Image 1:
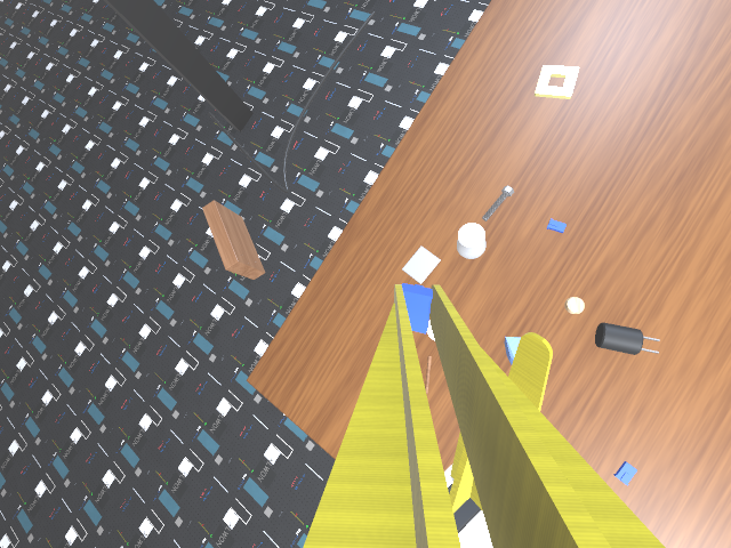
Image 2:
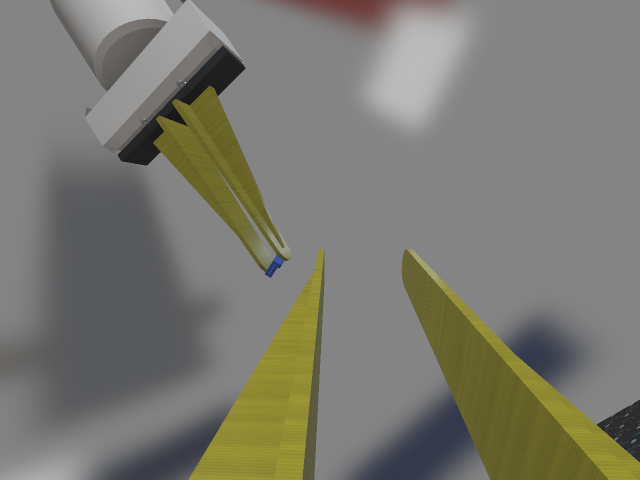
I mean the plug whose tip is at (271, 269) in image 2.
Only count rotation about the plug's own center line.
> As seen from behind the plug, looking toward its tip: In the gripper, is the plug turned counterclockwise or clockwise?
clockwise
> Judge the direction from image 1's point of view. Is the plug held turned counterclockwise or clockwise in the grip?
clockwise
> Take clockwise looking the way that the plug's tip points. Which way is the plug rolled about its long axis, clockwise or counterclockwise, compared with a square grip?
clockwise
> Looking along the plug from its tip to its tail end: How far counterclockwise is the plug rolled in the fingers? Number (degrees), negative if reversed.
+20
